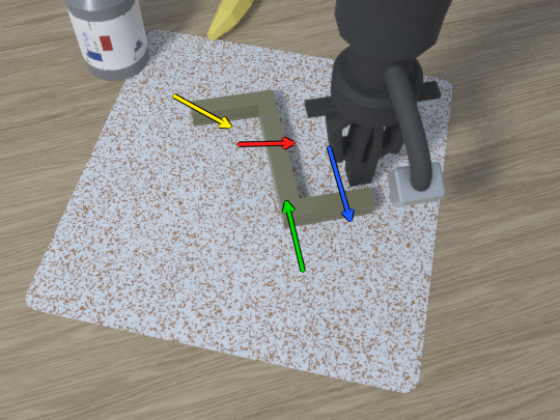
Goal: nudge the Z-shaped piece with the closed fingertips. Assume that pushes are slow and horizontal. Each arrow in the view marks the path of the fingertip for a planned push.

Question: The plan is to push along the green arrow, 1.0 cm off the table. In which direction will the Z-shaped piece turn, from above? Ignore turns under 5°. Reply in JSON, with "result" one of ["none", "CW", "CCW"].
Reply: {"result": "none"}
